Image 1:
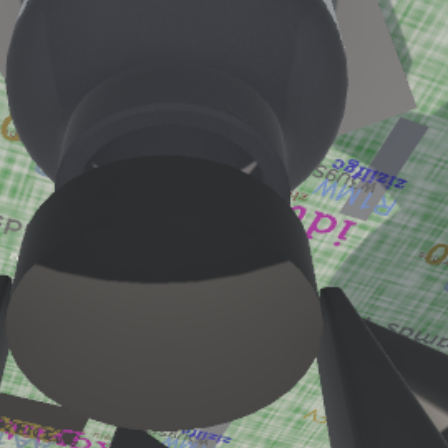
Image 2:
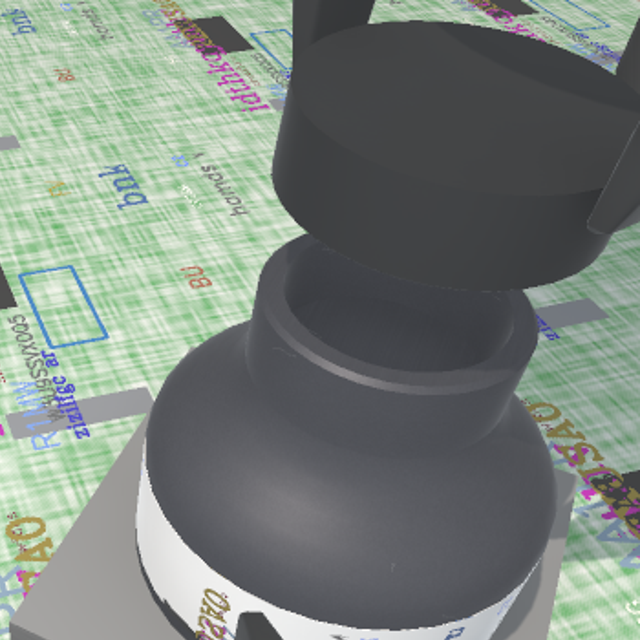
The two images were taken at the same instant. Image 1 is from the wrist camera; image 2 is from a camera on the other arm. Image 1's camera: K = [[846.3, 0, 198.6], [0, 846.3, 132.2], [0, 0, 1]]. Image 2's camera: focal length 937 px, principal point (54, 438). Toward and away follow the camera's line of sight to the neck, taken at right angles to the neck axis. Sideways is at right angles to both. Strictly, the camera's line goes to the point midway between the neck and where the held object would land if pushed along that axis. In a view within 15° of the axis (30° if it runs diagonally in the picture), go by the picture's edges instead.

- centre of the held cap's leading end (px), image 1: (166, 268)
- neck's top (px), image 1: (172, 203)
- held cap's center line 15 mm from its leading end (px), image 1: (165, 326)
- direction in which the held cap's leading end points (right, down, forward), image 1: [-0.02, -0.59, 0.81]
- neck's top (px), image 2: (396, 297)
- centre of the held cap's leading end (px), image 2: (435, 189)
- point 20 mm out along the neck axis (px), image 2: (426, 206)
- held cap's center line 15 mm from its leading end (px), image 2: (464, 110)
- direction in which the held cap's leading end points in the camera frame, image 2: [-0.02, 0.68, 0.74]
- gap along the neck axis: 22 mm
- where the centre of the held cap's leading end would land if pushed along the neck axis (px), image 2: (401, 291)
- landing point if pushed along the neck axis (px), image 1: (169, 196)
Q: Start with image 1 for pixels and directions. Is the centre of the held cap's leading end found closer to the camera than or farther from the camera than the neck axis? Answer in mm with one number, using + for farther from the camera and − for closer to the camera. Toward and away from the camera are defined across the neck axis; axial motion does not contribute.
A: -2
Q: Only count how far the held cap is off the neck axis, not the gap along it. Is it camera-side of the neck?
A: Yes.
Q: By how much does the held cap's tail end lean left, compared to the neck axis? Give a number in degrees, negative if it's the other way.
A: -1
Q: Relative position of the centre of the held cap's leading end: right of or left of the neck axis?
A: left
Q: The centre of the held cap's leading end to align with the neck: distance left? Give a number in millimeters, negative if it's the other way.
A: -1
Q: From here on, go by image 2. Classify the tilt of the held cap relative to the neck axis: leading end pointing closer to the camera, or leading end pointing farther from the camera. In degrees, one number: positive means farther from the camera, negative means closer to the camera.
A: +1
